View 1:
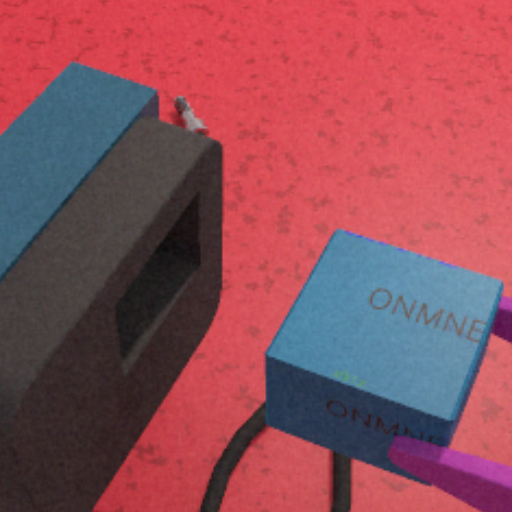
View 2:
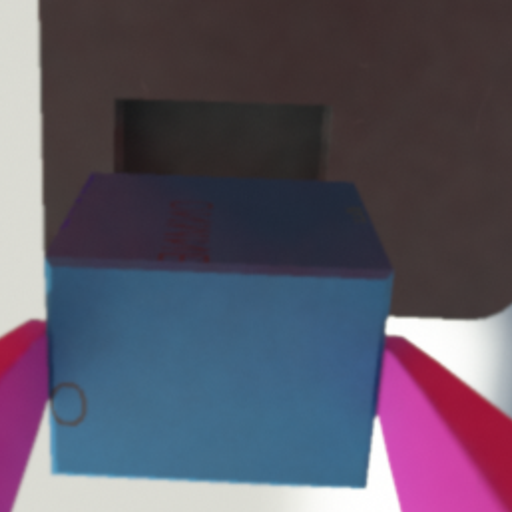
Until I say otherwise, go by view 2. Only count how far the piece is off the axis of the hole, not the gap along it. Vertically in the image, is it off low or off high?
Low
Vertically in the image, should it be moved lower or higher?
Higher
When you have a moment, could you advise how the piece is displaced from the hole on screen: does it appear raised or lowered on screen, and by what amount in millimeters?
Lowered, 5.8 mm
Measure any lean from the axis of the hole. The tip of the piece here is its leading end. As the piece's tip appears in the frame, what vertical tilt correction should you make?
Tip tilted down
